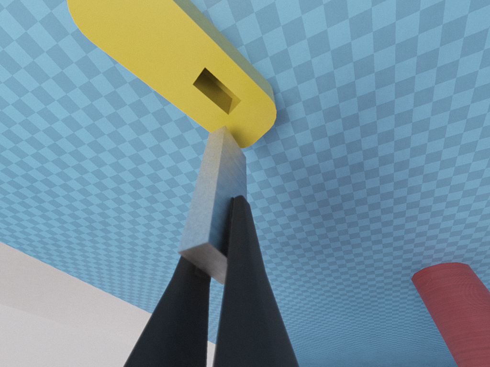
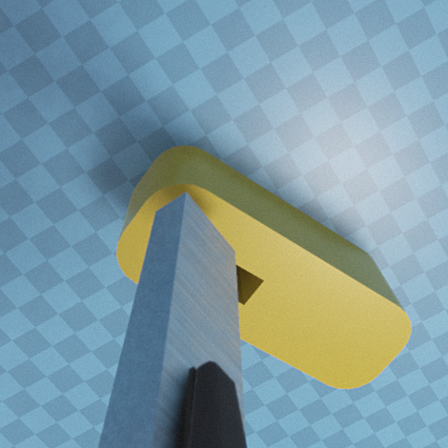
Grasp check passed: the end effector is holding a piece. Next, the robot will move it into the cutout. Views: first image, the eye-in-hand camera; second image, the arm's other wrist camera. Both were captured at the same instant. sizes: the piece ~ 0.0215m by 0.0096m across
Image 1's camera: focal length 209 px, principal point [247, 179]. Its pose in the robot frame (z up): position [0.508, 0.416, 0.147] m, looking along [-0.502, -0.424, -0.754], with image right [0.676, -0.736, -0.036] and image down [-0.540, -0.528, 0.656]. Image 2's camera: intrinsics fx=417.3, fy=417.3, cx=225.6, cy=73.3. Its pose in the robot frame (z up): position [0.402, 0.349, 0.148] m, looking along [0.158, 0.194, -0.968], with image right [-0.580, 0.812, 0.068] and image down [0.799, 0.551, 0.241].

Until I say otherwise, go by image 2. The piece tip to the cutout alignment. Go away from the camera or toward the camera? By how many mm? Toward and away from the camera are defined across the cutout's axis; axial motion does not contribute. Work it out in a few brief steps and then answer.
Image 2: leading end at [196, 231], cutout at [224, 276]
Image 1: leading end at [228, 146], cutout at [217, 92]
Let g be the gap along the axis, d the offset away from image 2's camera, and s the offset to the right in image 2
s ≈ -7.1 mm
In image 2 it looks -11.0 mm out along the axis: 0.64 g + 0.77 d + 0.03 s = -11.0
In image 1 it looks 21.1 mm out along the axis: 0.36 g - 0.86 d + 0.36 s = 21.1
Solving: g = 10.8 mm, d = -23.0 mm
Answer: away, 23.0 mm
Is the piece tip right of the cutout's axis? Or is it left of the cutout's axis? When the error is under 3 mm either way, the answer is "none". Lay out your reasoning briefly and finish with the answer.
Leading end at [196, 231], cutout at [224, 276]
Gap along the axis ≈ 10.7 mm
Pushed straight in, it lands at [196, 208]
Its miss has a component of 24.6 px left
Scale that way ≈ 3.46 px/mm
Offset = 24.6 / 3.46 = 7.1 mm
Answer: left
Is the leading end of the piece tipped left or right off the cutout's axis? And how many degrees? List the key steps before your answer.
Leading end at [196, 231]
30 mm back along its center line: [187, 333]
If it were straight, that would be at [195, 328]
The difference has a component of 8.1 px left
At about 5.36 px/mm, that's 8.1 / 5.36 = 1.5 mm
Its back end leans asin(1.5 / 30) = 3° that way, so its leading end points right
Answer: right, 3°
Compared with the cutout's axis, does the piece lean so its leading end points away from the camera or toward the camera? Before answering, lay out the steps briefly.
Leading end at [196, 231]
30 mm back along its center line: [187, 333]
If it were straight, that would be at [195, 328]
The difference has a component of 3.9 px away from the camera
At about 4.38 px/mm, that's 3.9 / 4.38 = 0.9 mm
Its back end leans asin(0.9 / 30) = 2° that way, so its leading end points toward the camera
Answer: toward
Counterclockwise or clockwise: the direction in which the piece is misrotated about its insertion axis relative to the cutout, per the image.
clockwise
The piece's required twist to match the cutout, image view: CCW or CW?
CCW
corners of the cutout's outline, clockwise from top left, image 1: [204, 67], [241, 100], [228, 115], [192, 84]
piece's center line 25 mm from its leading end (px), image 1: [225, 175]
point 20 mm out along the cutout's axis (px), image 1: [210, 109]
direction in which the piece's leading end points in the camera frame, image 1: [-0.02, -0.64, 0.77]
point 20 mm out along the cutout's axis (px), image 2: [229, 332]
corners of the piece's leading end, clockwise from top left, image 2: [155, 211], [186, 191], [235, 250], [205, 269]
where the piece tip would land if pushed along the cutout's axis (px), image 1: [230, 135]
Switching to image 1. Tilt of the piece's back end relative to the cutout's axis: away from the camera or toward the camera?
toward
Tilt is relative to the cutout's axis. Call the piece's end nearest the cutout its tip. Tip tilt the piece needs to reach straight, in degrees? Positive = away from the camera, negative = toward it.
-2°
